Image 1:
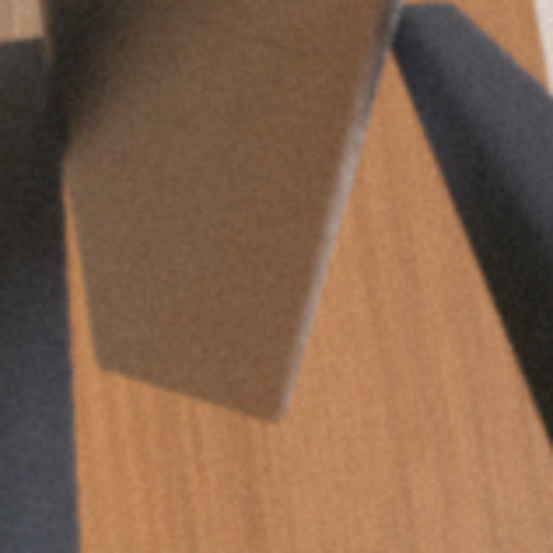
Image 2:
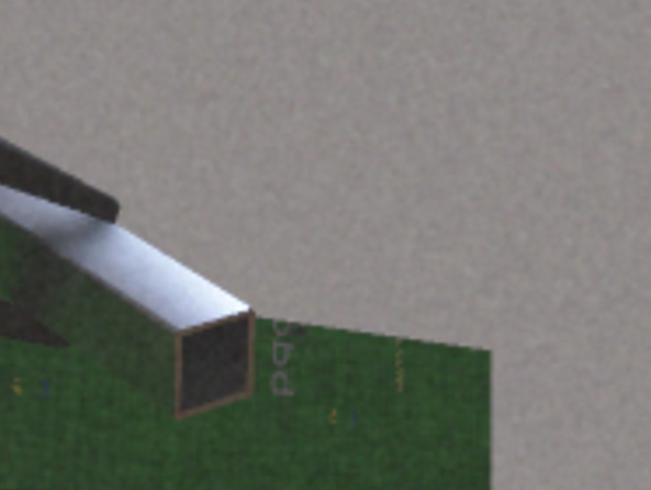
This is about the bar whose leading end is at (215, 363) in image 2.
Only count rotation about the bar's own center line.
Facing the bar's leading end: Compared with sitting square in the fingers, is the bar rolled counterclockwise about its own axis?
yes
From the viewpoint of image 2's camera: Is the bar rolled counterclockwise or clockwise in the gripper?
counterclockwise
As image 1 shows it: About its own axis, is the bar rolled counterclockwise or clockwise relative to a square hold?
clockwise
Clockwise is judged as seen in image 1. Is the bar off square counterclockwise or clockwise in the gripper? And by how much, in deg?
22 degrees clockwise
